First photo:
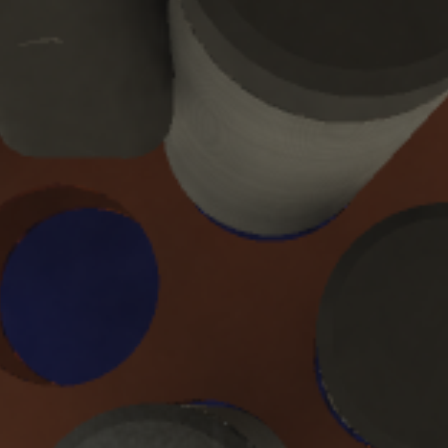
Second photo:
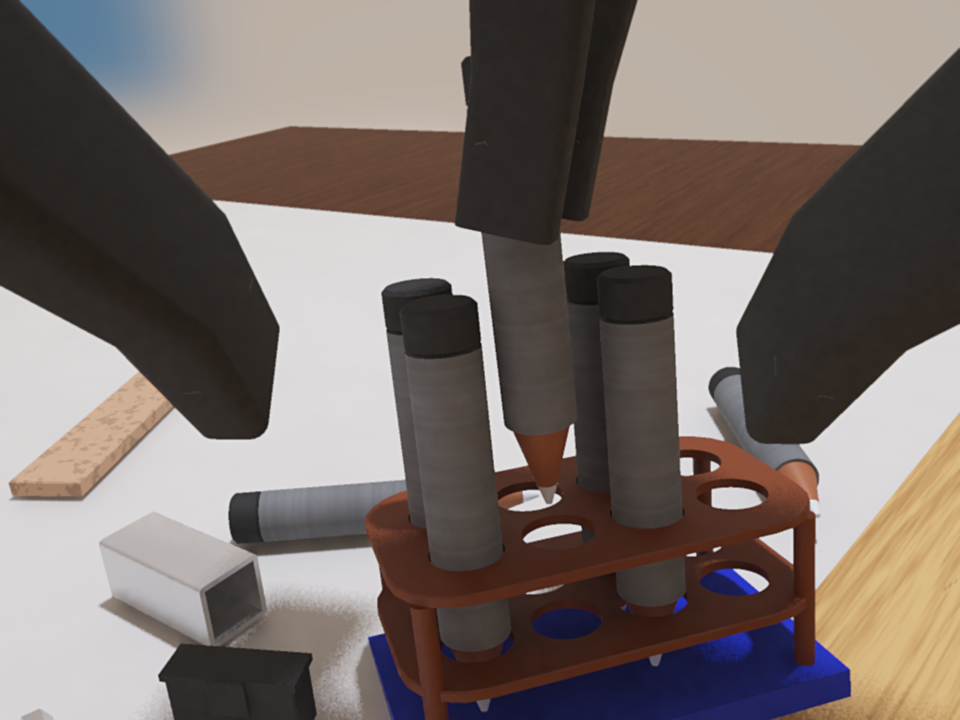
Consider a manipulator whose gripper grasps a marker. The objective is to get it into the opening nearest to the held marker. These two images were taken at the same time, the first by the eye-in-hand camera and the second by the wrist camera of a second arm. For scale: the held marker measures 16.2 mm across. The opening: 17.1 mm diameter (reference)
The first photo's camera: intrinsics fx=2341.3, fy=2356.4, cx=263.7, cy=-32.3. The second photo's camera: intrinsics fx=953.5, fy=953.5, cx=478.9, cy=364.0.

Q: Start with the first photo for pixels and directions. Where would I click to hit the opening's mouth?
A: (271, 141)

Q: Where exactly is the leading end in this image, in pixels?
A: (258, 156)

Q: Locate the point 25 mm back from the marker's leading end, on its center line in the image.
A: (274, 119)

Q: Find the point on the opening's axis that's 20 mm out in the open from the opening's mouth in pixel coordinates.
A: (265, 112)

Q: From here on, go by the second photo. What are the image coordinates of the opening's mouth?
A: (558, 531)

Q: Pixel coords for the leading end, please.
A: (549, 502)

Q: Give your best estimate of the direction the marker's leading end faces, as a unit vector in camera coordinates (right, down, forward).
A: [0.12, 0.93, 0.35]

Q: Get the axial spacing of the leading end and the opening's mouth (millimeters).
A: 6.6

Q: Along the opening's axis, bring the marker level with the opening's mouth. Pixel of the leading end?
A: (551, 529)

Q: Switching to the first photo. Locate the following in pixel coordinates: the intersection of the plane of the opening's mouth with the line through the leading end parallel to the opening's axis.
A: (260, 164)

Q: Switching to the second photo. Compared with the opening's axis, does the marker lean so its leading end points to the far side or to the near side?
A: Far side

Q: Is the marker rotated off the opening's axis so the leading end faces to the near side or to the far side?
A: Far side

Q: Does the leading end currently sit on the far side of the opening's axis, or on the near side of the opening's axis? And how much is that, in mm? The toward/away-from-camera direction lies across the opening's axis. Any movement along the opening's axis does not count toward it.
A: 1.4 mm to the far side

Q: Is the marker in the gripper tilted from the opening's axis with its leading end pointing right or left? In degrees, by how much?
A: 1.0° right

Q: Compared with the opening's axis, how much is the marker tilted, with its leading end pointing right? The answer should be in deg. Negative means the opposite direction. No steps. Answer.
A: 1.0

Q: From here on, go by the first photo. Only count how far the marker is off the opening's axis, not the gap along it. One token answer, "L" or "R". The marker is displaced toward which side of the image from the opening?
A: L

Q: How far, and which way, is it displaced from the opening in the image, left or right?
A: 0.9 mm left
